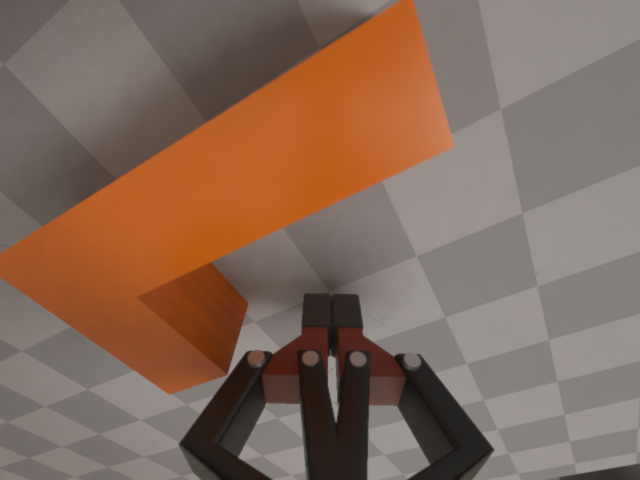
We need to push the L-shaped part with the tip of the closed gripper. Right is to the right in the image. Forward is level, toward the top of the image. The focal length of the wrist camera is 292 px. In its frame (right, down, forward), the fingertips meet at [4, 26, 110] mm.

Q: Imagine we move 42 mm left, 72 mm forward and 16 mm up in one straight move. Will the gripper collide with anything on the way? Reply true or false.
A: true

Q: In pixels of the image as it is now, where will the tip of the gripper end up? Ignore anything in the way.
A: [132, 112]
